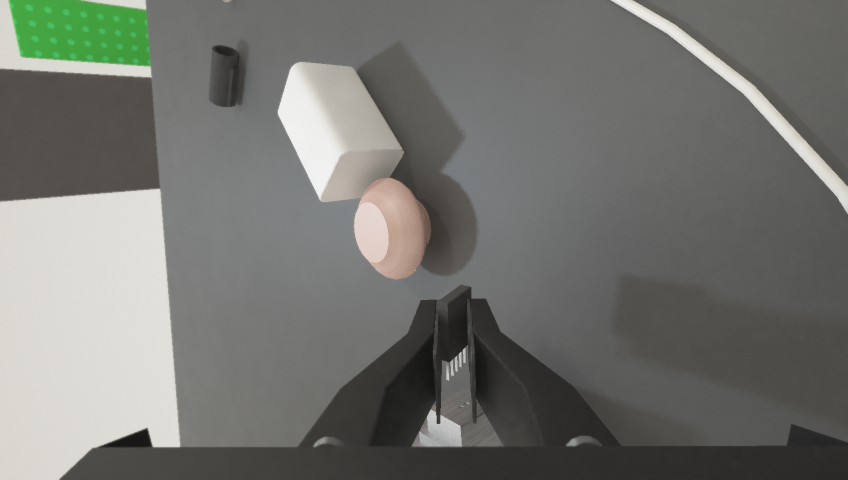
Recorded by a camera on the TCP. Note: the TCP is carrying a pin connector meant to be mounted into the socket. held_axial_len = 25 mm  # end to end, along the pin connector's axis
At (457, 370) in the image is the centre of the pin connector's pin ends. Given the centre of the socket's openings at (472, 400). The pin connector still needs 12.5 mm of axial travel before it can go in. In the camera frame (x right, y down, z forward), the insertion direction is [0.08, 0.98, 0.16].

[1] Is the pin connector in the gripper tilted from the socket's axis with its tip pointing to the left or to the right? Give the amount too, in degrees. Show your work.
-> Tip at (457, 370)
20 mm back along its center line: (454, 308)
If it were straight, that would be at (452, 305)
The difference has a component of 2.3 px to the right
At about 3.51 px/mm, that's 2.3 / 3.51 = 0.7 mm
Its rear end leans asin(0.7 / 20) = 2° that way, so its tip points to the left
So: Left, 2 degrees

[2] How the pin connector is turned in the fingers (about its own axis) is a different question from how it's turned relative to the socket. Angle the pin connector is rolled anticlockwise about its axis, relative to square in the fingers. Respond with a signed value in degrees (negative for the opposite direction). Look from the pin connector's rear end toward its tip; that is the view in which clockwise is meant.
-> -30

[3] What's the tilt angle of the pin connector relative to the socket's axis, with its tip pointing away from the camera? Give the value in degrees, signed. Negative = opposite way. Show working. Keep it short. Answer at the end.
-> Tip at (457, 370)
20 mm back along its center line: (454, 308)
If it were straight, that would be at (452, 305)
The difference has a component of 2.6 px nearer to the camera
At about 1.11 px/mm, that's 2.6 / 1.11 = 2.3 mm
Its rear end leans asin(2.3 / 20) = 7° that way, so its tip points further from the camera
So: 7

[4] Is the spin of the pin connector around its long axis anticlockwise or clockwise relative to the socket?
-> Anticlockwise

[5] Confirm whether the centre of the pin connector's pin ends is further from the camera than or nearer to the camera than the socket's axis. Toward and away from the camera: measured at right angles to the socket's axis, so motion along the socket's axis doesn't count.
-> Nearer

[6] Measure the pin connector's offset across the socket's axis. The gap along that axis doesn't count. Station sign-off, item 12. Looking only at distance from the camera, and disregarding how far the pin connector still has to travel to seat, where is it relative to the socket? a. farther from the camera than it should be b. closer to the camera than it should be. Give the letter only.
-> b

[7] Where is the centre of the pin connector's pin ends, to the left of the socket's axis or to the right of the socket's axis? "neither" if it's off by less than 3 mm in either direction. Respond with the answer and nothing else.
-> Left

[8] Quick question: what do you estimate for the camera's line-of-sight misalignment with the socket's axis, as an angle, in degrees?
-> 60 degrees

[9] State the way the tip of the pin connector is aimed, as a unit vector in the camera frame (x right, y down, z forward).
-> [0.05, 0.96, 0.28]

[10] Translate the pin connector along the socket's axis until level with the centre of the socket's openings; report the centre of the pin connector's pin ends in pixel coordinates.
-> (459, 409)
